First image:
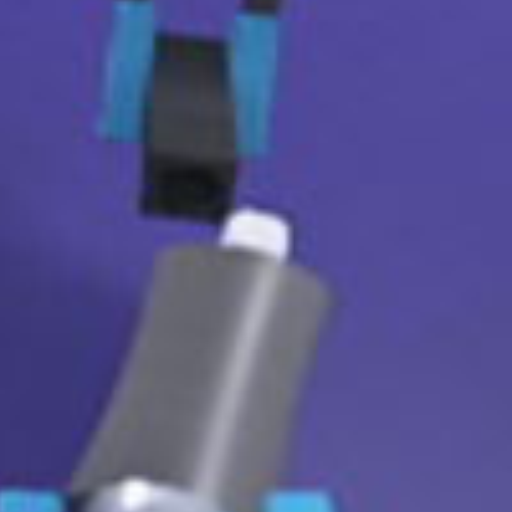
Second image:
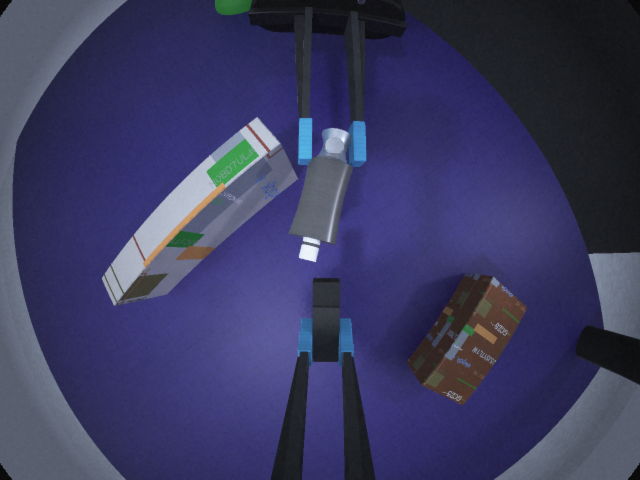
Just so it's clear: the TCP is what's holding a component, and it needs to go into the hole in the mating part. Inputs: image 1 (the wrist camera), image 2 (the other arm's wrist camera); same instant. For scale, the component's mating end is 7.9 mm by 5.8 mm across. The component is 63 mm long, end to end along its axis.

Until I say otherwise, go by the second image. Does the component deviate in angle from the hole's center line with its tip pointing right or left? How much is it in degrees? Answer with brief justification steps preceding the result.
Tip at x=307, y=259
50 mm back along its center line: x=332, y=158
If it were straight, that would be at x=307, y=149
The difference has a component of 24.6 px right
At about 2.13 px/mm, that's 24.6 / 2.13 = 11.5 mm
Its rear end leans asin(11.5 / 50) = 13° that way, so its tip points left
Answer: Left, 13 deg
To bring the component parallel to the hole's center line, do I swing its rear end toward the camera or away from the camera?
Toward
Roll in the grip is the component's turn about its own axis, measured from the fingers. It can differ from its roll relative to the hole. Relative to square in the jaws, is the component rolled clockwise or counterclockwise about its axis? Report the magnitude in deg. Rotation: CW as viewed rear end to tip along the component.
Clockwise, 5 deg
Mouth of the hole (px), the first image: x=188, y=189
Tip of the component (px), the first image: x=257, y=231
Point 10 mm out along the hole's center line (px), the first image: x=189, y=230
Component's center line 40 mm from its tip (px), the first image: x=182, y=478
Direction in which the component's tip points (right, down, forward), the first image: [0.25, -0.56, 0.79]
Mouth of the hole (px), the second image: x=326, y=280
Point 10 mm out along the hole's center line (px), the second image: x=326, y=258
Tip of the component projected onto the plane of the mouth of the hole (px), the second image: x=307, y=280
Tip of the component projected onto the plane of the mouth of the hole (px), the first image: x=253, y=193
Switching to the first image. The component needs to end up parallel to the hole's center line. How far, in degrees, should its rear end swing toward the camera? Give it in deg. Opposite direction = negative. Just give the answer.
7
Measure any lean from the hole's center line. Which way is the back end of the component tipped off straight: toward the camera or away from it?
The back end is tipped away from the camera.
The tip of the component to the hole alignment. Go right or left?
Left
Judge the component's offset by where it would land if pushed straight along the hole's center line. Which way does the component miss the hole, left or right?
right
